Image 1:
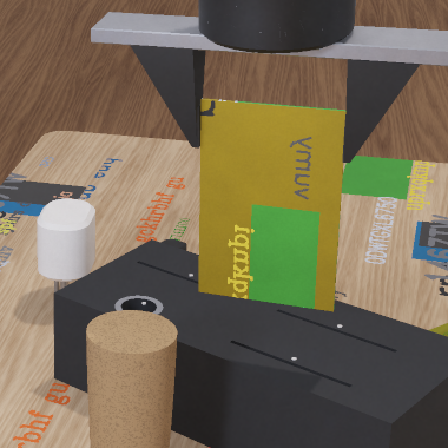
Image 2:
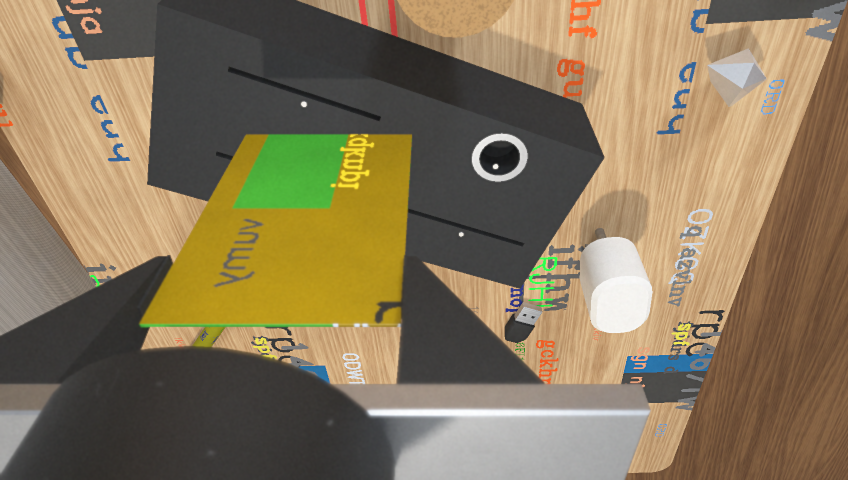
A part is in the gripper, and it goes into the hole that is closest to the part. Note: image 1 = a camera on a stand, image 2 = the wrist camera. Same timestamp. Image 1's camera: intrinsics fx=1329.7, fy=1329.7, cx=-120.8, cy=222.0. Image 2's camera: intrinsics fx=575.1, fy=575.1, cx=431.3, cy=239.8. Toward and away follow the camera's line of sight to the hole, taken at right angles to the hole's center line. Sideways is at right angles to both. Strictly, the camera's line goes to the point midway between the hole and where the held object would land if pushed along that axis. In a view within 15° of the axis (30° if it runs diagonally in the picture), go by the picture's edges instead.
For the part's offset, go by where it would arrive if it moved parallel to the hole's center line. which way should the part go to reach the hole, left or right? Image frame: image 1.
right
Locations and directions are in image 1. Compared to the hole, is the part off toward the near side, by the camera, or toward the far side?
Toward the far side, 4.4 mm.
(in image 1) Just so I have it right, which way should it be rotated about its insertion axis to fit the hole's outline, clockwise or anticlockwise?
Clockwise
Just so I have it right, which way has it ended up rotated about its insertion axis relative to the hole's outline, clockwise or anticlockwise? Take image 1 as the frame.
Anticlockwise
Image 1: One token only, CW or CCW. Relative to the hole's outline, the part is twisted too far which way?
CCW
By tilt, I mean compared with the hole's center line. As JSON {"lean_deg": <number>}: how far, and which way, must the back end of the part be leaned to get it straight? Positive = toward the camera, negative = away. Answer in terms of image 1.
{"lean_deg": -2}
